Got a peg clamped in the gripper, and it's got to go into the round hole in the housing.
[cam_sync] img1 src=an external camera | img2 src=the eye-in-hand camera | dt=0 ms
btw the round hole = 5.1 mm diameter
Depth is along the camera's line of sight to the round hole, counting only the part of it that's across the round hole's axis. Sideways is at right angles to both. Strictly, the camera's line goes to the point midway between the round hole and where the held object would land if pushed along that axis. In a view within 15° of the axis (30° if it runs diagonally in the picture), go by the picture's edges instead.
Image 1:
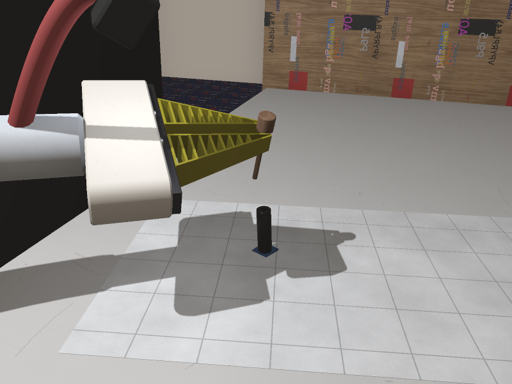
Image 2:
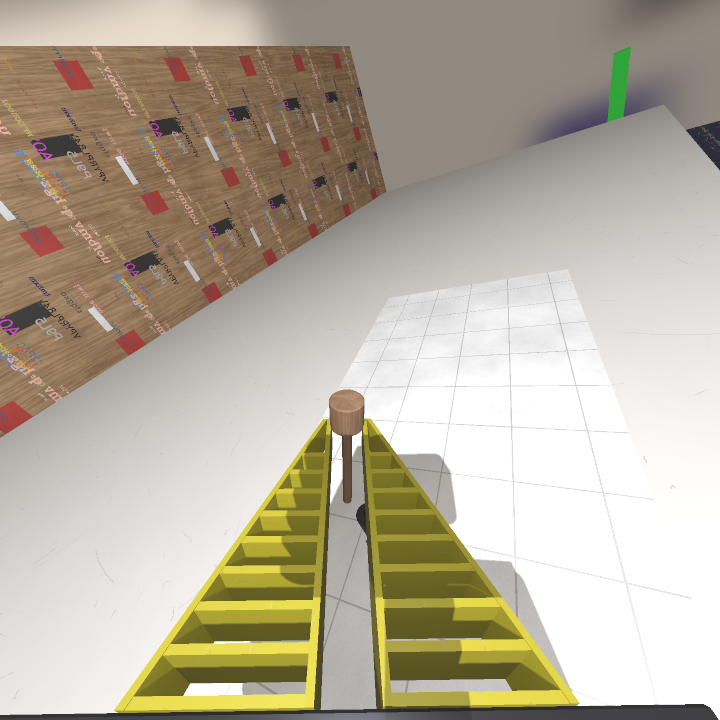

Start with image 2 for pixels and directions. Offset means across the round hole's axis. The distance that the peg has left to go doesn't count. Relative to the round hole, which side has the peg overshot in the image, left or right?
Left
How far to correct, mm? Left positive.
-5 mm
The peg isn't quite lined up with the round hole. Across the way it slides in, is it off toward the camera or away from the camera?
toward
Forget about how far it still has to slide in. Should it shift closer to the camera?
No
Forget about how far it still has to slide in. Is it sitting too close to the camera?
Yes
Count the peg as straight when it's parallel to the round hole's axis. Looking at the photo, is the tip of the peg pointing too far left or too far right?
It's pointing too far left.
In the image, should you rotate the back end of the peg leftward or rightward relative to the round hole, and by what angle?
Leftward, 18°
